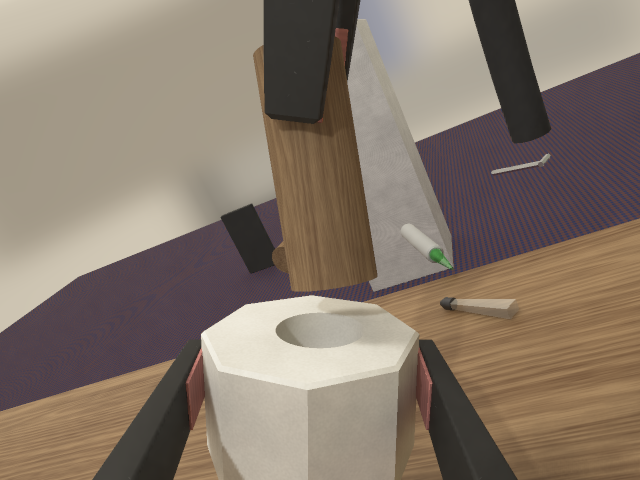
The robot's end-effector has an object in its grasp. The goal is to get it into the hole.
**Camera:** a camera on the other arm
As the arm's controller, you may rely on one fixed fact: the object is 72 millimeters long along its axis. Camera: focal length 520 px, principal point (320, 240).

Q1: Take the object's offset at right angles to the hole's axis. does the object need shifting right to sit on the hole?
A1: no
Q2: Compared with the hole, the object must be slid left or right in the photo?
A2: Left
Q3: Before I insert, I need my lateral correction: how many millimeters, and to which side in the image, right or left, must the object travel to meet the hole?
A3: 4.4 mm, left
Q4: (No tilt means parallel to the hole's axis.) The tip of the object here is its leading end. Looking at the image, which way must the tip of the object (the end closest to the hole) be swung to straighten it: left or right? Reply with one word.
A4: left
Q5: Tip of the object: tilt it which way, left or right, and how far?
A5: 9° to the left
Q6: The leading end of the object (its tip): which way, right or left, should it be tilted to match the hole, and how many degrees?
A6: Left, 9°
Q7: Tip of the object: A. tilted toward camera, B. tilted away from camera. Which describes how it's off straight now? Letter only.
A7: A
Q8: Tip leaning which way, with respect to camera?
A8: Toward the camera.
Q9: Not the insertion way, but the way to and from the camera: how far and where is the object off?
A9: 4.9 mm too far from the camera
